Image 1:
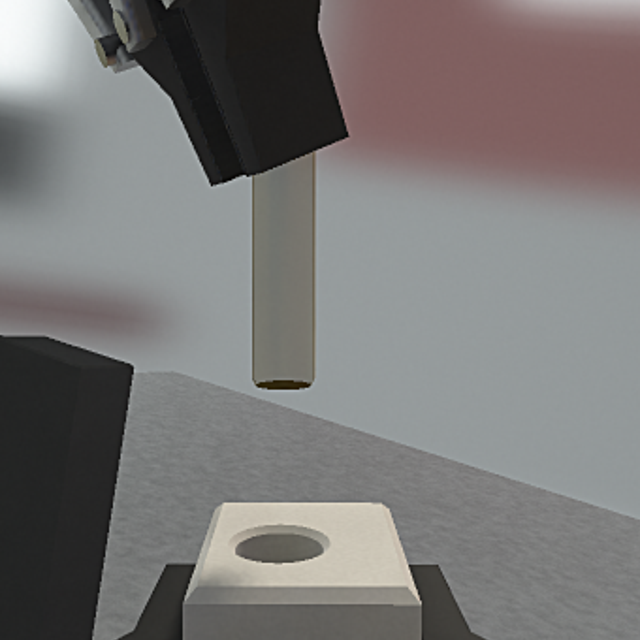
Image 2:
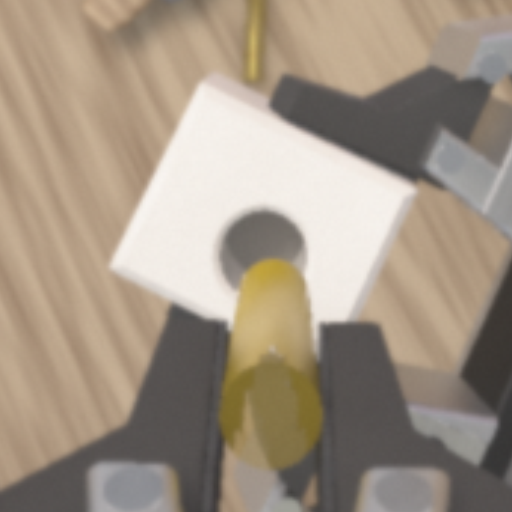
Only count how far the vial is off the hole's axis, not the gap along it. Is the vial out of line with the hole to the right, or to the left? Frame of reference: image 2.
right
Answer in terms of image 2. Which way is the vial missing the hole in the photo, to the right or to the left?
It's missing it to the right.
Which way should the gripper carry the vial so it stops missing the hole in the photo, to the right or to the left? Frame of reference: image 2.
It should carry it to the left.
